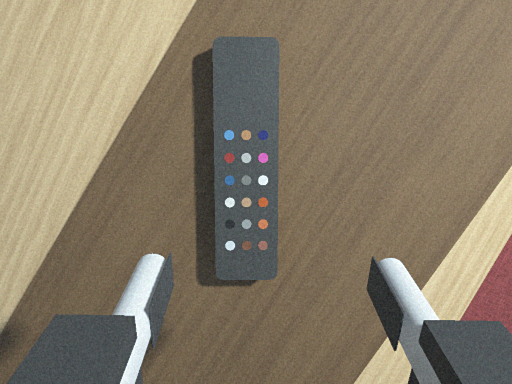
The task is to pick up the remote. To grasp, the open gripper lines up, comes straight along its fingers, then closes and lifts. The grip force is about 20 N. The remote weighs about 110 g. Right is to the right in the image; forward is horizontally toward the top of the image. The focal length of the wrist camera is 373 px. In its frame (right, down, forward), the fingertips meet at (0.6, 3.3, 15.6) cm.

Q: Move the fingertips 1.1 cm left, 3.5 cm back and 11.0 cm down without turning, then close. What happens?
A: The fingers miss it, and close on air.

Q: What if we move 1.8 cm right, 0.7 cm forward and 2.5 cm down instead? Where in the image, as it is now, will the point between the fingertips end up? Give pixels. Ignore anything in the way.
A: (305, 240)

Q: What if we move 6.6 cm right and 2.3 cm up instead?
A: (458, 292)

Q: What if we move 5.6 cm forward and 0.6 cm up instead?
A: (273, 134)

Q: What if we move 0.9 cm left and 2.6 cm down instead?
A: (249, 253)

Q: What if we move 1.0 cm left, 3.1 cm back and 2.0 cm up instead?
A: (246, 368)

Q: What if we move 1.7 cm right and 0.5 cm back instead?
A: (312, 282)

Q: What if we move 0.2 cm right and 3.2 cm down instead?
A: (271, 249)

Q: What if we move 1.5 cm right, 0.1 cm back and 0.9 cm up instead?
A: (310, 282)
